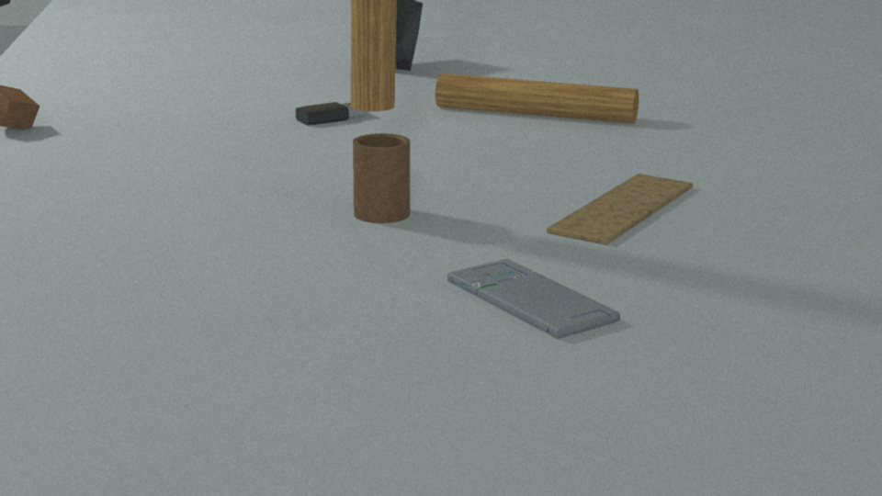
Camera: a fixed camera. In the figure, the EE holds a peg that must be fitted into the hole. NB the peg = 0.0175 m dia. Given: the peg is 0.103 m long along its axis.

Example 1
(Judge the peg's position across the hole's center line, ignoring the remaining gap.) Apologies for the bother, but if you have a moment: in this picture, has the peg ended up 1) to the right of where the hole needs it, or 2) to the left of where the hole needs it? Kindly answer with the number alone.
2
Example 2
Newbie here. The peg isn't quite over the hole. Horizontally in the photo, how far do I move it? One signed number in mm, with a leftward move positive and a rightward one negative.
-3 mm
